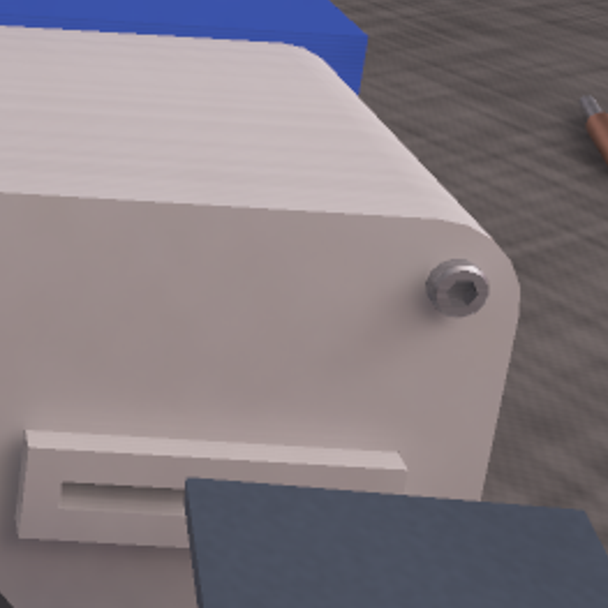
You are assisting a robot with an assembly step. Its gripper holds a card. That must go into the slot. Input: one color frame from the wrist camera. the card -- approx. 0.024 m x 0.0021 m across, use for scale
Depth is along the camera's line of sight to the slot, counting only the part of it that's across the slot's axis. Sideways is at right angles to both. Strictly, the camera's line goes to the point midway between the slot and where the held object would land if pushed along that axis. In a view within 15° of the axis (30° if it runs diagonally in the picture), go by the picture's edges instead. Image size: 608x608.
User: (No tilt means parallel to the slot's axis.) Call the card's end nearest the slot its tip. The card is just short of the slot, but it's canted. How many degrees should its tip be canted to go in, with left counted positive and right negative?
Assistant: +8°
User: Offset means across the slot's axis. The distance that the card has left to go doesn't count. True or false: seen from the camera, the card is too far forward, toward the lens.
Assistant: True
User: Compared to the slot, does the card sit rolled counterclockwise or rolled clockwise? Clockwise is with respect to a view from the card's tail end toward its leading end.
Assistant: Counterclockwise
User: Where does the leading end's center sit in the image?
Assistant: [378, 504]
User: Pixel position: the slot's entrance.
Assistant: [211, 504]
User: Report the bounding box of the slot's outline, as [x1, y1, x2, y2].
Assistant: [58, 481, 365, 526]
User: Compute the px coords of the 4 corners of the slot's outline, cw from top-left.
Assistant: [62, 481], [365, 499], [360, 526], [58, 508]
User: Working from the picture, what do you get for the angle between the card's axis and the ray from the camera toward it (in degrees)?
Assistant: 41
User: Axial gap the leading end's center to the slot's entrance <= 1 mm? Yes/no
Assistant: No
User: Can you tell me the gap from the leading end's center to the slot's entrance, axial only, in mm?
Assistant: 19.9
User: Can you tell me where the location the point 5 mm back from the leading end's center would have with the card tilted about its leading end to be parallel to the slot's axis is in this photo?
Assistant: [409, 560]
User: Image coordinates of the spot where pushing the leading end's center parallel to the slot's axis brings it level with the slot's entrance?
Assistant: [282, 332]
